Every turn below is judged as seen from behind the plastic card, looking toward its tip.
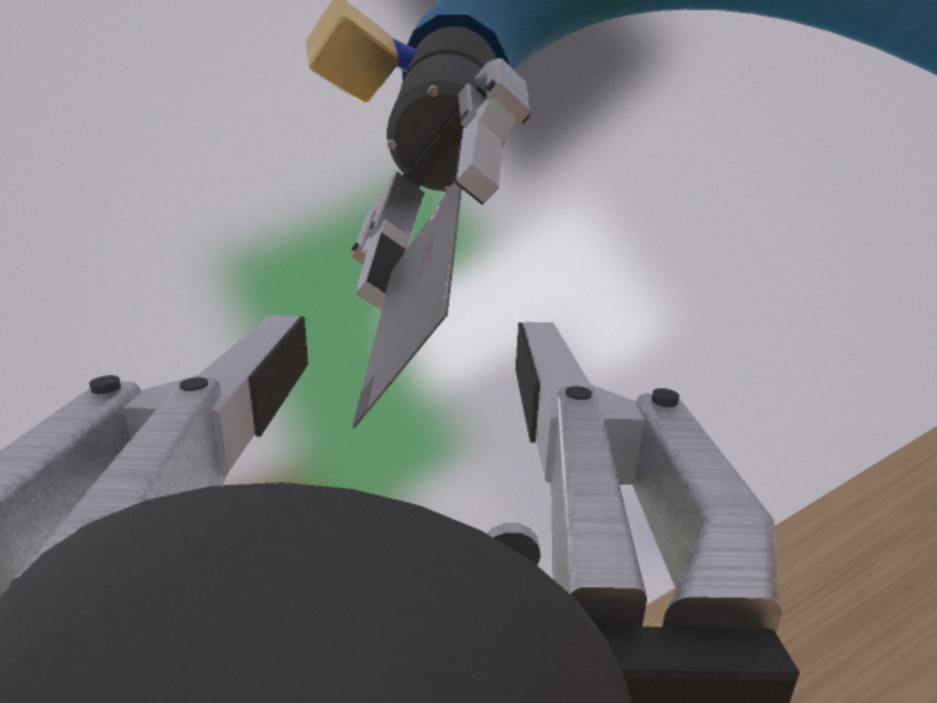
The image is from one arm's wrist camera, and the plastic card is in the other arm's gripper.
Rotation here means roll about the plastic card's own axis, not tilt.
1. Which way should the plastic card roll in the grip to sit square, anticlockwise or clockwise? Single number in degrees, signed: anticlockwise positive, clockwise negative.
7
